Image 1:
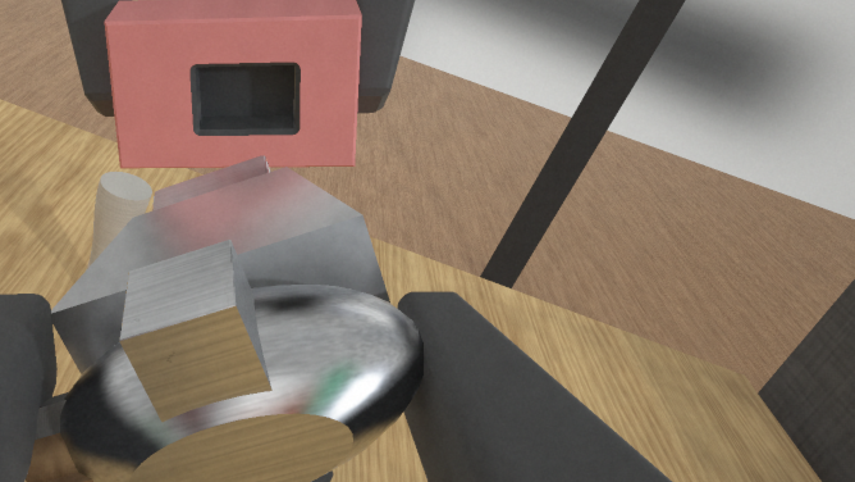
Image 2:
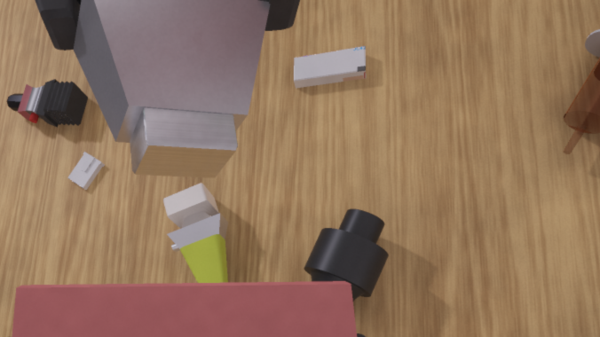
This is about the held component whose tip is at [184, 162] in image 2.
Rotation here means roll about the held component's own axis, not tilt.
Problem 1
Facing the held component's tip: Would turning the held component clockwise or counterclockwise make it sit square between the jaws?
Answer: Counterclockwise

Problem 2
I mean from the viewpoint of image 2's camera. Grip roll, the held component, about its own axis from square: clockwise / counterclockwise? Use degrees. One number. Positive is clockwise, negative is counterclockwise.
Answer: 19

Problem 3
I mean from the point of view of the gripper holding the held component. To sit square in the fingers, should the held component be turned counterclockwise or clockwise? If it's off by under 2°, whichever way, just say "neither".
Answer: Clockwise

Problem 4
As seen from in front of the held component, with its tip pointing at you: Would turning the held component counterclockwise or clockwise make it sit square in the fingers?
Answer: Counterclockwise
